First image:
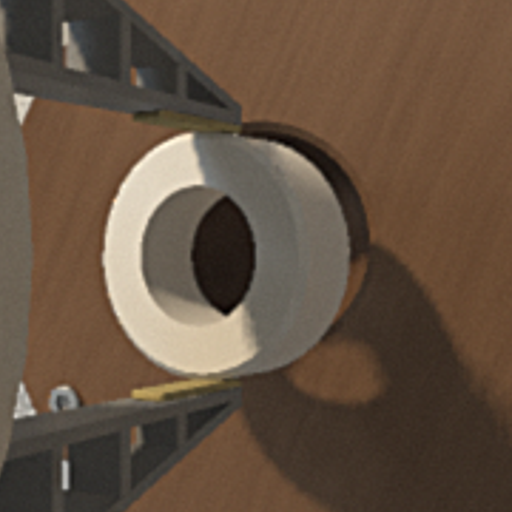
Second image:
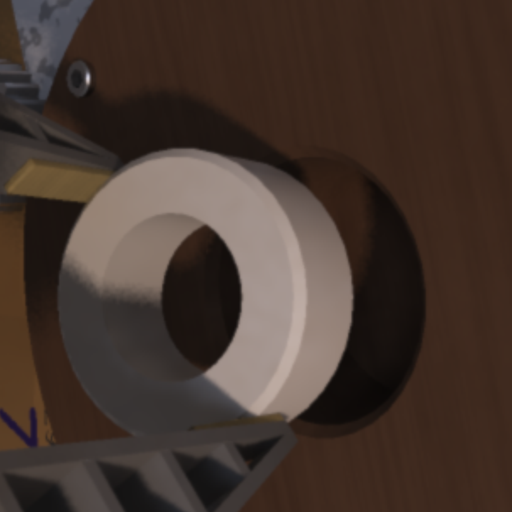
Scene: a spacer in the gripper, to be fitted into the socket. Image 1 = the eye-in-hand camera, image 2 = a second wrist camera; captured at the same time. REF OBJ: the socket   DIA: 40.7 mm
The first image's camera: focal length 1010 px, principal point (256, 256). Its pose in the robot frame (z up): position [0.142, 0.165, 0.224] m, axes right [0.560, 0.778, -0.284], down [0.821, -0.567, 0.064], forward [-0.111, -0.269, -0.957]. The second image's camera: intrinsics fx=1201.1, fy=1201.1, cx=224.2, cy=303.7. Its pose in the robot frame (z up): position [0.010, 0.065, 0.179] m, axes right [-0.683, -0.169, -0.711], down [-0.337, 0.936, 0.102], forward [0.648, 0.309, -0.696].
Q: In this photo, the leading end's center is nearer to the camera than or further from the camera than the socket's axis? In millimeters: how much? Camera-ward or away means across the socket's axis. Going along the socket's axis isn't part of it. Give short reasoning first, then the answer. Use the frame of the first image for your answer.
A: The first image: leading end at (244, 255), socket at (259, 240)
The second image: leading end at (226, 298), socket at (305, 293)
Let g be the gap along the axis, d the offset away from the first image's camera, and s the offset downward in the first image
s ≈ 2.2 mm
In the first image it looks 2.9 mm out along the axis: 0.29 g + 0.96 d - 0.02 s = 2.9
In the second image it looks 11.3 mm out along the axis: 0.67 g - 0.57 d + 0.48 s = 11.3
Solving: g = 14.2 mm, d = -1.2 mm
Final answer: nearer, 1.2 mm
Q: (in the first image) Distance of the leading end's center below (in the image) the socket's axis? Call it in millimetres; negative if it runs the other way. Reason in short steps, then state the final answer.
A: Leading end at (244, 255), socket at (259, 240)
Gap along the axis ≈ 14.3 mm
Pushed straight in, it lands at (267, 251)
Its miss has a component of 11.7 px toward the bottom of the picture
Scale that way ≈ 5.4 px/mm
Offset = 11.7 / 5.4 = 2.2 mm
Final answer: 2.2
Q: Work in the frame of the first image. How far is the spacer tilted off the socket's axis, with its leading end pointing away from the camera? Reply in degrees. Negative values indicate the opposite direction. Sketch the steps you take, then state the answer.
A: Leading end at (244, 255)
10 mm back along its center line: (212, 255)
If it were straight, that would be at (226, 259)
The difference has a component of 14.0 px further from the camera
At about 5.82 px/mm, that's 14.0 / 5.82 = 2.4 mm
Its rear end leans asin(2.4 / 10) = 14° that way, so its leading end points nearer to the camera
Final answer: -14
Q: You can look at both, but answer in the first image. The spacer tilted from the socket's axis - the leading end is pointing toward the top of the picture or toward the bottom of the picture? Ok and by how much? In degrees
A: down, 6°
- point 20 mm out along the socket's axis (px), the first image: (225, 246)
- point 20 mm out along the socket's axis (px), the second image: (209, 307)
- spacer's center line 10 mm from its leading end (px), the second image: (188, 297)
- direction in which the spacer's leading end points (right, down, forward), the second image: [0.52, 0.00, 0.85]
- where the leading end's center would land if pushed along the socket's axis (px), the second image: (293, 288)
